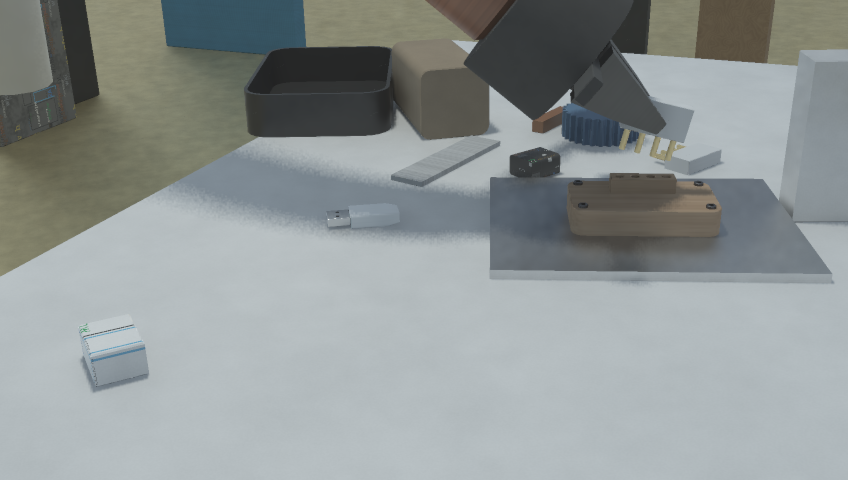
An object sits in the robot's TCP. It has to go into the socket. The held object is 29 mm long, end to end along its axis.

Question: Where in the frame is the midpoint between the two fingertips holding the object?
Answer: [661, 126]
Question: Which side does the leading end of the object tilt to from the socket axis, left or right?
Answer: Left
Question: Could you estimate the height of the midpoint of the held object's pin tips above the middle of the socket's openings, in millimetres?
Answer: 11.9 mm
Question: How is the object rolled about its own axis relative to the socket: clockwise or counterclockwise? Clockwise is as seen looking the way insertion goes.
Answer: Clockwise
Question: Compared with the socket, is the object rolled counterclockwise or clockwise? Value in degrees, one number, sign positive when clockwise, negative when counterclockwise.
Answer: +4
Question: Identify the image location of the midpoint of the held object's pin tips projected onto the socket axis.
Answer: [644, 154]
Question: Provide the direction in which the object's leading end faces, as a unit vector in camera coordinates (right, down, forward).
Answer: [-0.21, 0.90, 0.37]
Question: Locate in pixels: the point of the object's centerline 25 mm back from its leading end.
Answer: [659, 107]
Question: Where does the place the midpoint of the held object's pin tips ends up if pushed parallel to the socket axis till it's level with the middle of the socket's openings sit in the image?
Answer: [642, 176]
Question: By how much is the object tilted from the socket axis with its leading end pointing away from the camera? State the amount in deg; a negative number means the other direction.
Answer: -4
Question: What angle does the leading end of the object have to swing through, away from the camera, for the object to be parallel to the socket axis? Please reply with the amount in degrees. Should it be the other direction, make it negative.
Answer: +4
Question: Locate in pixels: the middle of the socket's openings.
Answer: [642, 176]
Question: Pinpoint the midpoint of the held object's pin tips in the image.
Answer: [644, 154]
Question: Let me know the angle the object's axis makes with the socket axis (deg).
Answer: 13°
